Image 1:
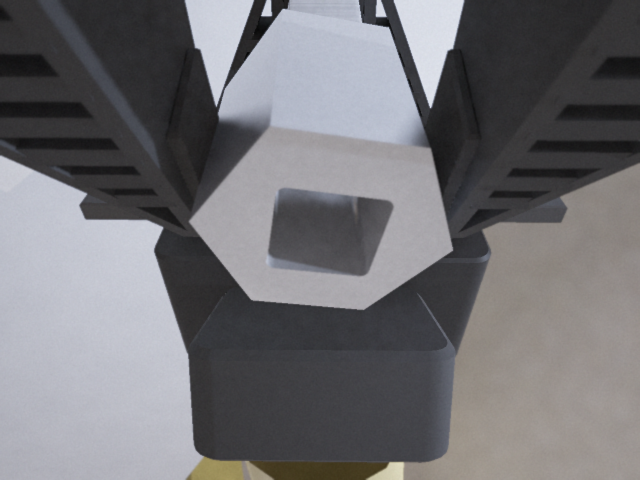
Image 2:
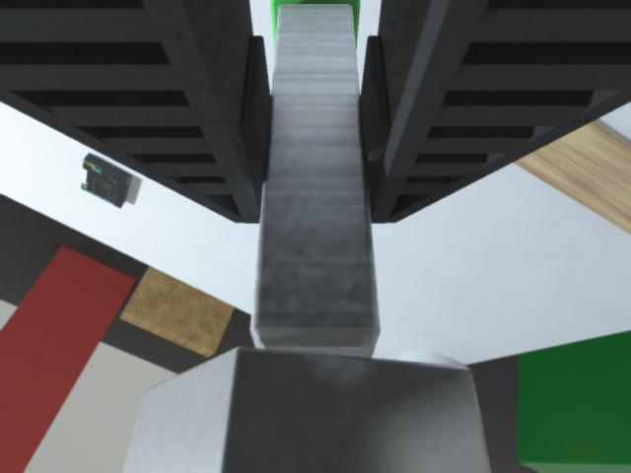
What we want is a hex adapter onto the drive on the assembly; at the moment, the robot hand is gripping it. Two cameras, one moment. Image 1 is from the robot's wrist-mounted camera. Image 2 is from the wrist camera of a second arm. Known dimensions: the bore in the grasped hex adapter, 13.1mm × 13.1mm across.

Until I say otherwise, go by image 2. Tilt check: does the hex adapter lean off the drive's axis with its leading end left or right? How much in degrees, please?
2 degrees right
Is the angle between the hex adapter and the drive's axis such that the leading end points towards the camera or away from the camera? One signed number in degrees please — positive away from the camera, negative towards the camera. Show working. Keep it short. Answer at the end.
If it were straight, the hex adapter would be seen about 77° from end-on
It's seen about 77° from end-on
Its rear end leans 77 - 77 = 0°
Final answer: 0
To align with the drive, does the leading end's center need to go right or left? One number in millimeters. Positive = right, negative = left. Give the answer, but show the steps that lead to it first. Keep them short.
Leading end at (320, 402), drive at (315, 363)
Gap along the axis ≈ 4.9 mm
Pushed straight on, it lands at (319, 349)
Its miss has a component of 4.5 px right
Scale that way ≈ 9.81 px/mm
Offset = 4.5 / 9.81 = 0.5 mm
Final answer: -0.5
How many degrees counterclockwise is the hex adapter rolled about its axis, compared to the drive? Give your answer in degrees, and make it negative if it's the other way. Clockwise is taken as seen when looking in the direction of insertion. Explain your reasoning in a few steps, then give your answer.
Across its leading end, its midline runs from (154, 389) to (471, 413)
Matched to the drive, that would run from (160, 397) to (481, 407)
So it's rolled about 10° clockwise
Final answer: -10
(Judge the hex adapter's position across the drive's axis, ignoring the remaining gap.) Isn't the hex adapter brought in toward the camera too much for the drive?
Yes
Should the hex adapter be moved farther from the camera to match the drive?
Yes
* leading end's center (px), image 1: (320, 102)
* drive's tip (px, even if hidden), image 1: (323, 65)
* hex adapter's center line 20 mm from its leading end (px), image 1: (323, 175)
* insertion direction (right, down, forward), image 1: [0.01, -0.72, 0.70]
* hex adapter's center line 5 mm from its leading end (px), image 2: (318, 463)
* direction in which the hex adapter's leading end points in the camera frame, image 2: [0.03, -0.83, 0.55]
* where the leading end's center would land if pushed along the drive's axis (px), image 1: (320, 88)
